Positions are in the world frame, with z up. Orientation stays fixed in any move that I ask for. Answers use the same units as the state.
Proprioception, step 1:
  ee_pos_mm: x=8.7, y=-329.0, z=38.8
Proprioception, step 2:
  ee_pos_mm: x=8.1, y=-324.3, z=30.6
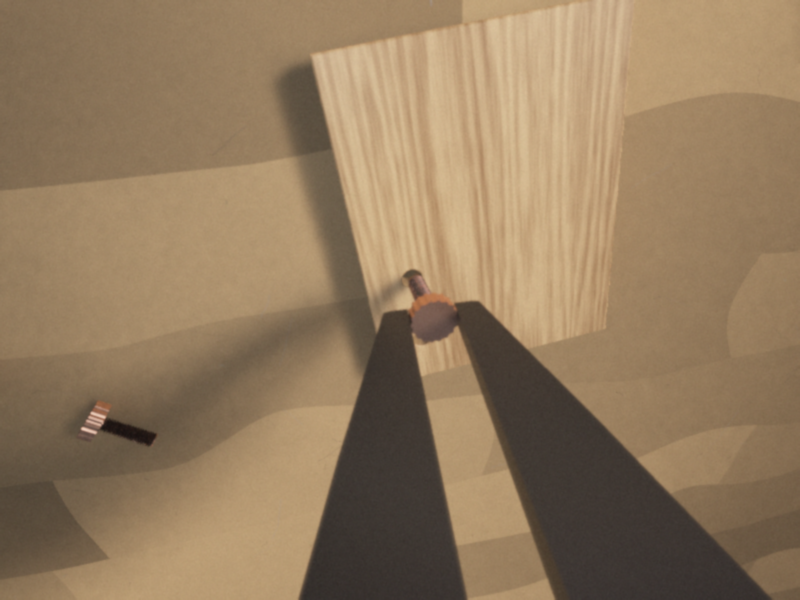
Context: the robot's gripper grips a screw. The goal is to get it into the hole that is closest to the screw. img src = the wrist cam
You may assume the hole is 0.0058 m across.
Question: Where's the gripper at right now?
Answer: x=8.1, y=-324.3, z=30.6
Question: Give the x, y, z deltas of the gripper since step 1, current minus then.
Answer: x=-0.6, y=4.7, z=-8.2
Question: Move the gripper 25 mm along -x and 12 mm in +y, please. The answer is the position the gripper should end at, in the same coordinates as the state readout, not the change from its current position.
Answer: x=-16.9, y=-312.3, z=30.6
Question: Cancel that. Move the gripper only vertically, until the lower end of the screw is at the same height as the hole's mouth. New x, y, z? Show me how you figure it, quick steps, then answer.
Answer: Now at x=8.1, y=-324.3, z=30.6
Move by x=0.0, y=0.0, z=-4.0
x: 8.1 + 0.0 = 8.1
y: -324.3 + 0.0 = -324.3
z: 30.6 - 4.0 = 26.6
So: x=8.1, y=-324.3, z=26.6
